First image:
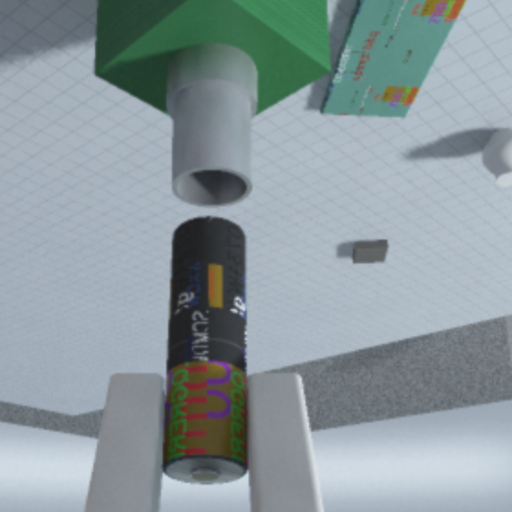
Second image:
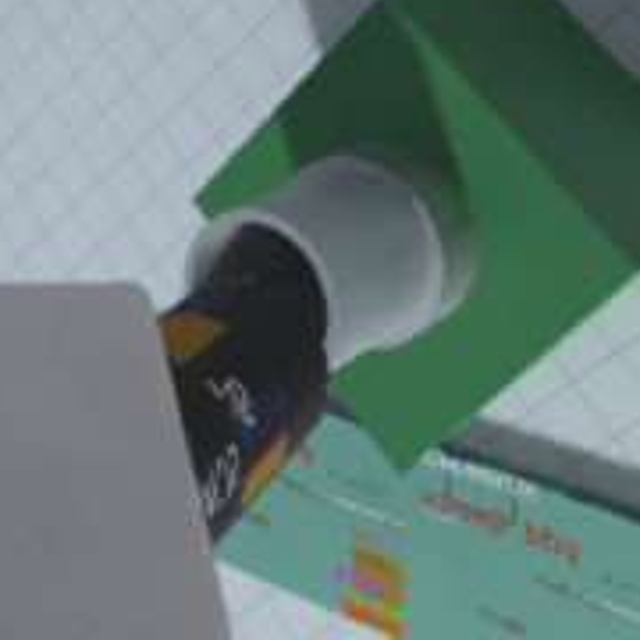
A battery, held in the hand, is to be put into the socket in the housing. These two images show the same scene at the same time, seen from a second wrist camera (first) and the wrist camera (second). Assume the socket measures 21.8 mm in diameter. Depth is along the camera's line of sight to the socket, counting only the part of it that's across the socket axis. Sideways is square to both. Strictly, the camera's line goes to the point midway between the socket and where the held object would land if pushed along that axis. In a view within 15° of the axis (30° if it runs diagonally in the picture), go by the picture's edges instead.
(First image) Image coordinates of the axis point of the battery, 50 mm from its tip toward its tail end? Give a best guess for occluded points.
(206, 396)
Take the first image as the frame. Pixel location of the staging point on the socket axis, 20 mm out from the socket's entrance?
(211, 247)
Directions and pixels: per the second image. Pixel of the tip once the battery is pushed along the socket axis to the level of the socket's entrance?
(336, 312)
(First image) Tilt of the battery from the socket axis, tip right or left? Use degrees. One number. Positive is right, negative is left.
1
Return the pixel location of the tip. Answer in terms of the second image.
(247, 363)
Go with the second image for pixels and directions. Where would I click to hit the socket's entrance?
(258, 301)
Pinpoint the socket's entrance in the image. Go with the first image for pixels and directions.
(211, 188)
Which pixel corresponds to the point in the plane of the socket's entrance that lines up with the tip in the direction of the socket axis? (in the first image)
(209, 167)
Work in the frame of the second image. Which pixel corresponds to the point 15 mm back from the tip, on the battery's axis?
(201, 406)
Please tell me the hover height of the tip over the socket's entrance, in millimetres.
22.8 mm
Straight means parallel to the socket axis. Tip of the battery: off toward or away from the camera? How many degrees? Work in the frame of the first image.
Away, 11°
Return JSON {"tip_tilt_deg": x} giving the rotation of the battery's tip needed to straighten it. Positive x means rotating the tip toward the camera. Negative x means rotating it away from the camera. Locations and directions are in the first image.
{"tip_tilt_deg": 11}
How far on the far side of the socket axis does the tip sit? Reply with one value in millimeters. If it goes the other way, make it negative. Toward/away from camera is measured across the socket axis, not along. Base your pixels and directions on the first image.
-12.0
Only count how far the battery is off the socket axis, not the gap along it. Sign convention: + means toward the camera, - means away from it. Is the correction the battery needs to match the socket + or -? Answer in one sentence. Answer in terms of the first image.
The correction is -.
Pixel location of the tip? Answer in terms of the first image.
(209, 238)
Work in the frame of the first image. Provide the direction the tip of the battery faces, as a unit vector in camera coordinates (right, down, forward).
[0.01, -0.88, 0.47]
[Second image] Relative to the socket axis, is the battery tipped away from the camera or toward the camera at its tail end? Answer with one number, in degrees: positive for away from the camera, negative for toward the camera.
-10
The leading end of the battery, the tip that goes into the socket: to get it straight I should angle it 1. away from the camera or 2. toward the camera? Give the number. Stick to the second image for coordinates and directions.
2
